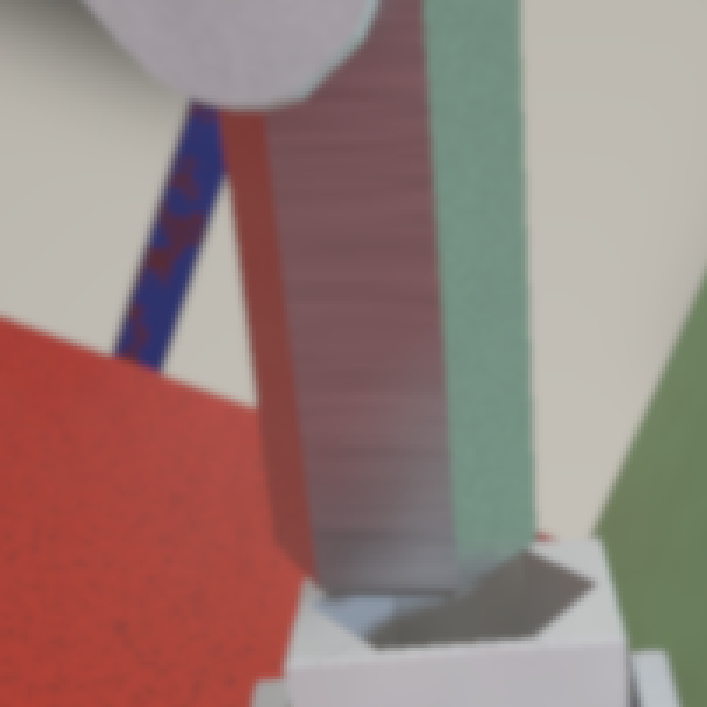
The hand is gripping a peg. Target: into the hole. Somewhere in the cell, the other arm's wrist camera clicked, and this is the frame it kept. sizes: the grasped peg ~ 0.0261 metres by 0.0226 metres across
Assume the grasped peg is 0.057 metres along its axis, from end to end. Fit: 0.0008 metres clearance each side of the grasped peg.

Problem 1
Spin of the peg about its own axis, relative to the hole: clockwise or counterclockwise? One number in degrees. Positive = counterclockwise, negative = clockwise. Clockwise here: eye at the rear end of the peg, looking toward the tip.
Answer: -6
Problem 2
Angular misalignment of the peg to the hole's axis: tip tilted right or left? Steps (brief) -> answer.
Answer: Tip at (405, 553)
30 mm back along its center line: (380, 238)
If it were straight, that would be at (371, 235)
The difference has a component of 9.3 px right
At about 11.28 px/mm, that's 9.3 / 11.28 = 0.8 mm
Its rear end leans asin(0.8 / 30) = 2° that way, so its tip points left
Final answer: left
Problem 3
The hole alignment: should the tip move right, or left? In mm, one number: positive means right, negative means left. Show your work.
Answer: Tip at (405, 553), hole at (455, 594)
Gap along the axis ≈ 2.7 mm
Pushed straight in, it lands at (408, 579)
Its miss has a component of 44.6 px left
Scale that way ≈ 10.19 px/mm
Offset = 44.6 / 10.19 = 4.4 mm
Final answer: 4.4
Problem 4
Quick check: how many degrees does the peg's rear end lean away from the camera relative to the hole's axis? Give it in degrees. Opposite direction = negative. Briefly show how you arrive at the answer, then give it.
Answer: Tip at (405, 553)
30 mm back along its center line: (380, 238)
If it were straight, that would be at (371, 235)
The difference has a component of 2.6 px toward the camera
At about 1.75 px/mm, that's 2.6 / 1.75 = 1.5 mm
Its rear end leans asin(1.5 / 30) = 3° that way, so its tip points away from the camera
Final answer: -3
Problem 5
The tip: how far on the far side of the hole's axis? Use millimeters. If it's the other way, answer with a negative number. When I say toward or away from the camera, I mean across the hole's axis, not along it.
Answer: 5.2
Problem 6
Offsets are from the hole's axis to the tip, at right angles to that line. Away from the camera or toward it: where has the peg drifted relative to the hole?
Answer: Away from it
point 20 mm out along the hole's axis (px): (435, 388)
